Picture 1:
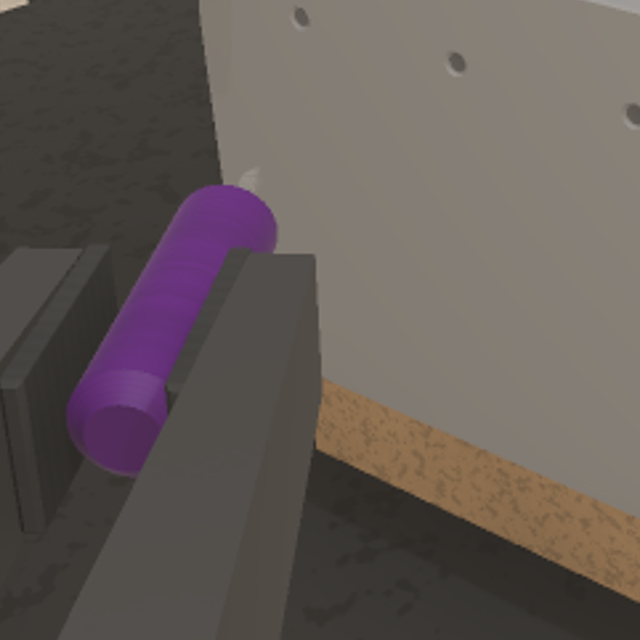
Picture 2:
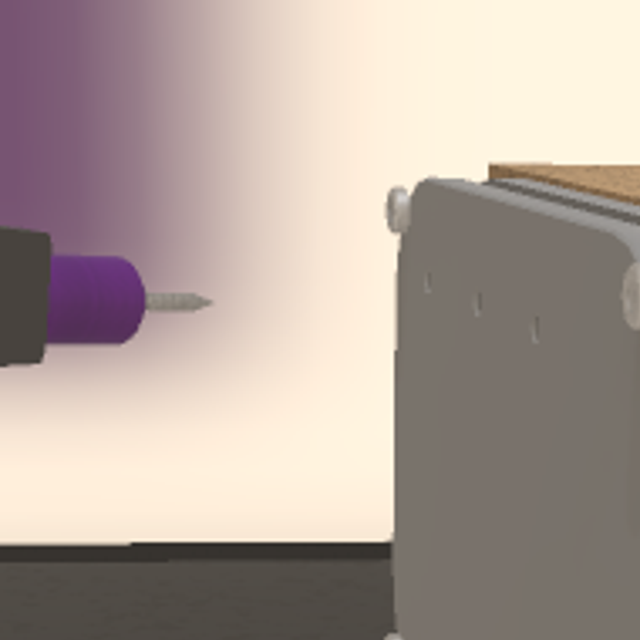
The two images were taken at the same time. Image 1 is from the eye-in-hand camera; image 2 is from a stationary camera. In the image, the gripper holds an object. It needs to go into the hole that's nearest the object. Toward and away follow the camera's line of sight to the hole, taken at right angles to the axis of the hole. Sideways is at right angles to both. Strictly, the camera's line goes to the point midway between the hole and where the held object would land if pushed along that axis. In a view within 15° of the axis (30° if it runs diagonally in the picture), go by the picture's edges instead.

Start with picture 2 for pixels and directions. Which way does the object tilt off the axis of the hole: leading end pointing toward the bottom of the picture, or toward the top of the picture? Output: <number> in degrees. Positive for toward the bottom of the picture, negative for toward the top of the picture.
1.2
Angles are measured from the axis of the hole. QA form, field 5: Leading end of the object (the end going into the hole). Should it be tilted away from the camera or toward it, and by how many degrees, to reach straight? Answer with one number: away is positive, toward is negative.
-33.5°
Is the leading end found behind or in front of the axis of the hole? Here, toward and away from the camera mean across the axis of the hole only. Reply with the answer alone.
behind
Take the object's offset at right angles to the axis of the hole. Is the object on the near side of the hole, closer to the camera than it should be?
No
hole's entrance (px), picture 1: (455, 64)
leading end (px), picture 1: (257, 168)
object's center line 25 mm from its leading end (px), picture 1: (203, 277)
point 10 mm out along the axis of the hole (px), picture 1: (404, 93)
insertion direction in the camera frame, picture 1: [0.54, -0.40, 0.74]
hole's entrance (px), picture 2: (477, 302)
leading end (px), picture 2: (212, 302)
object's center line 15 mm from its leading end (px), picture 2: (117, 300)
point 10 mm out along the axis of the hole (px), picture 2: (399, 302)
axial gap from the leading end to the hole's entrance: 33 mm
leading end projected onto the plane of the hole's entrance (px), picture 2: (473, 301)
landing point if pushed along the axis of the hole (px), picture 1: (442, 61)
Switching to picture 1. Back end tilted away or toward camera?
toward
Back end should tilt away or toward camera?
away
